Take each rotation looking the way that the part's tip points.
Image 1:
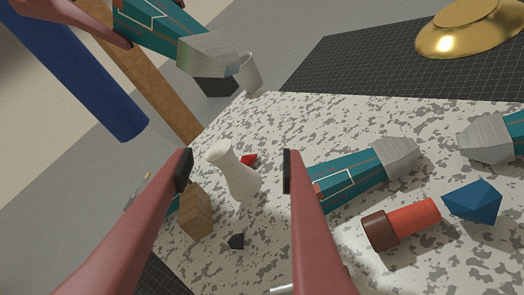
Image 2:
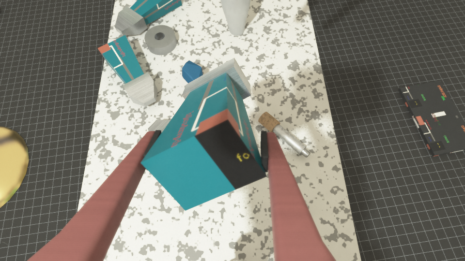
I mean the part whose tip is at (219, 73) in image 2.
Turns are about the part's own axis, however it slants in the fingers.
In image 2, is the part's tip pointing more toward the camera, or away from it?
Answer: Away
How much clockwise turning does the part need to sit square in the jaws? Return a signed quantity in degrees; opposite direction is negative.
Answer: 29.1
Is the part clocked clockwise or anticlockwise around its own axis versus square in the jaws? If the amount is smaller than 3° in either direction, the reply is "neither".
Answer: Anticlockwise
